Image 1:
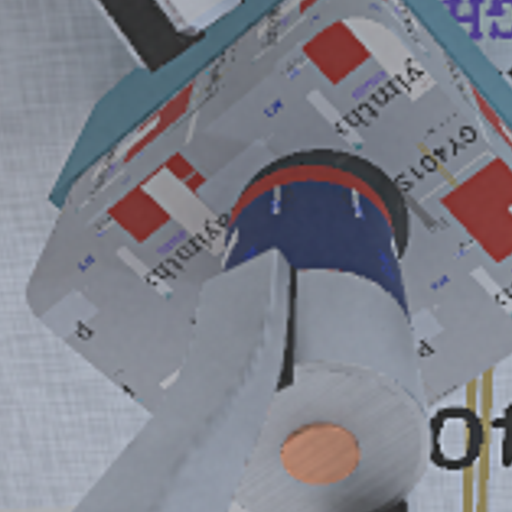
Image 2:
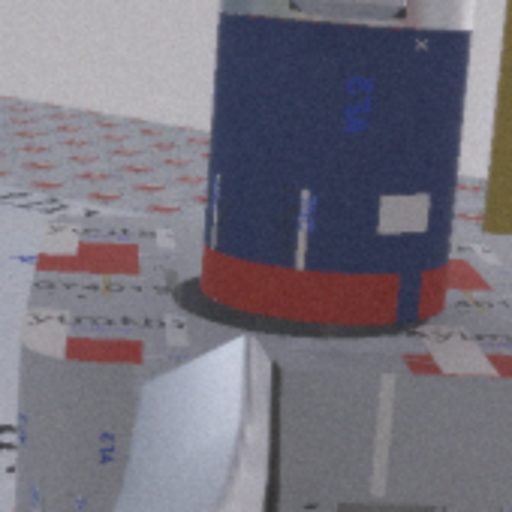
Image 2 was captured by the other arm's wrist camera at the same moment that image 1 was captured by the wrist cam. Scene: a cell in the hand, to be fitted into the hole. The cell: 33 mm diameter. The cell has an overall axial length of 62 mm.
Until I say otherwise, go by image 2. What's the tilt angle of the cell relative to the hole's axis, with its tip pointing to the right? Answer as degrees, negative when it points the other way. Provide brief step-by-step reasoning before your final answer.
Tip at (322, 297)
30 mm back along its center line: (340, 73)
If it were straight, that would be at (340, 74)
The difference has a component of 0.3 px to the right
At about 7.68 px/mm, that's 0.3 / 7.68 = 0.0 mm
Its tail end leans asin(0.0 / 30) = 0° that way
So: 0
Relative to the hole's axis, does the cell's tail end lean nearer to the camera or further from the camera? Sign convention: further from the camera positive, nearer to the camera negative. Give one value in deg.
2
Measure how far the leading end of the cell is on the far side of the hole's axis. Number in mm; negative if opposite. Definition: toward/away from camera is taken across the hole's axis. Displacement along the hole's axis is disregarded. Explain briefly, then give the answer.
Image 2: tip at (322, 297), hole at (302, 301)
Image 1: tip at (309, 238), hole at (321, 230)
Let g be the gap along the axis, d the offset away from image 2's camera, and s the offset to the right in image 2
s ≈ 2.7 mm
In image 2 it looks 0.7 mm out along the axis: 0.97 g + 0.25 d = 0.7
In image 1 it looks 1.5 mm out along the axis: 0.48 g + 0.75 d + 0.46 s = 1.5
Solving: g = 0.8 mm, d = -0.1 mm
So: -0.1
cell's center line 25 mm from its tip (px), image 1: (313, 310)
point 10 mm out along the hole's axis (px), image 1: (321, 255)
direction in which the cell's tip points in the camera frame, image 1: [-0.03, -0.50, 0.86]
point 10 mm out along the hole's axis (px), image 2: (307, 228)
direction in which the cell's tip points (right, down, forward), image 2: [-0.08, 0.98, 0.20]
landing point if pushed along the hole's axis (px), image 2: (322, 303)
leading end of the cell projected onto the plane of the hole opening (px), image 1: (309, 236)
